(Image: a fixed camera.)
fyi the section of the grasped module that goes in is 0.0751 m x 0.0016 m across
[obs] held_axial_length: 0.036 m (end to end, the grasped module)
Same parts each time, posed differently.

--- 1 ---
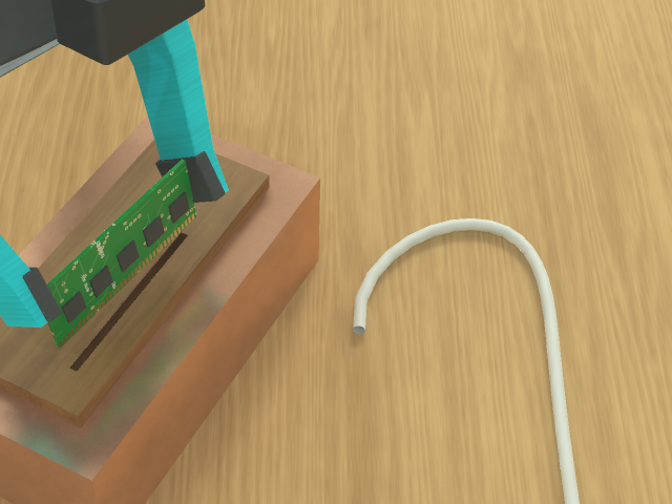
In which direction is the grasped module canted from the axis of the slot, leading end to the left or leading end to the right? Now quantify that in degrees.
5° right
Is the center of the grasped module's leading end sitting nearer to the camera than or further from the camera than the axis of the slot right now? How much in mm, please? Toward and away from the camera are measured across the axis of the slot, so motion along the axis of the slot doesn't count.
0 mm
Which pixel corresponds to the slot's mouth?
(131, 298)
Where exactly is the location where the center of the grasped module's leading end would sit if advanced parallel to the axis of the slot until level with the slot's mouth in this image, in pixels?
(132, 298)

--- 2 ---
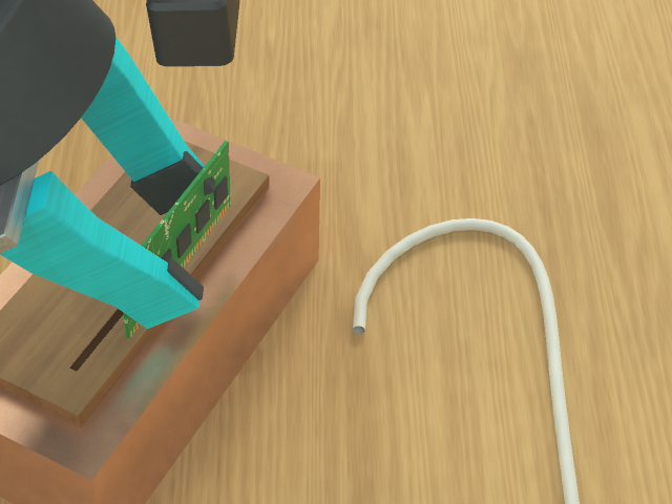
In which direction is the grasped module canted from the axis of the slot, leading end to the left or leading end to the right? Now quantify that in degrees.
1° left
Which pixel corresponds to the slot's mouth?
(131, 298)
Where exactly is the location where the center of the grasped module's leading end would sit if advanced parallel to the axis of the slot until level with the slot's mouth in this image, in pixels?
(183, 293)

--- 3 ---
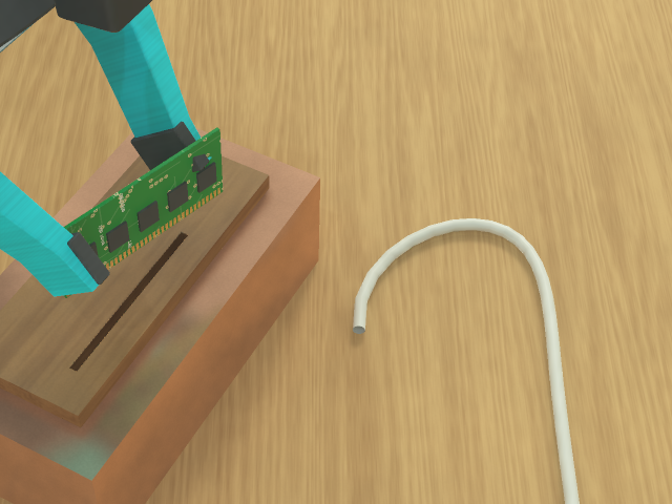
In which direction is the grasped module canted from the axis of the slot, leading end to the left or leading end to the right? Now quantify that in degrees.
0°
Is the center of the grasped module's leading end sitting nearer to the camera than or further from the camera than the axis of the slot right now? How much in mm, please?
4 mm further
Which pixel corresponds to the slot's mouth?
(131, 298)
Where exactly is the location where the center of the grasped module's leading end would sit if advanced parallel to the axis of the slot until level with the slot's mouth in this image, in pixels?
(152, 286)

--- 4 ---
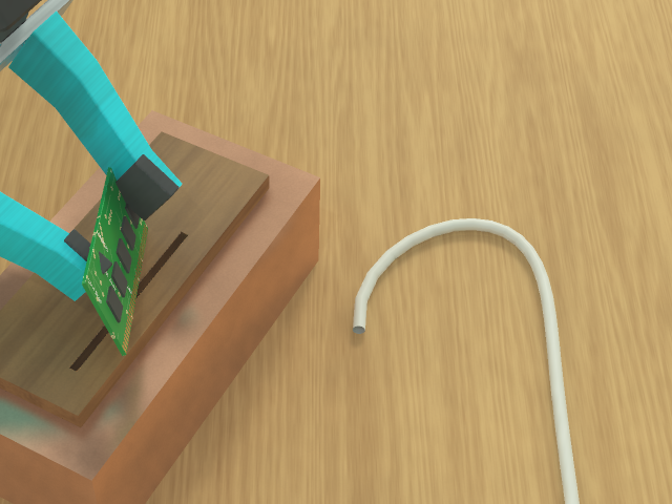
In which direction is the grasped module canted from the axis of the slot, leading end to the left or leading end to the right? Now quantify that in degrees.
16° right
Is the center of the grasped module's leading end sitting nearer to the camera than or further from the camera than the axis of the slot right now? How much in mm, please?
2 mm nearer
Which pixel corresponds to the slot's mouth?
(131, 298)
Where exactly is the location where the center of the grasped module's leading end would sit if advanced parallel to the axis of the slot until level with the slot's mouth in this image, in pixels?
(138, 301)
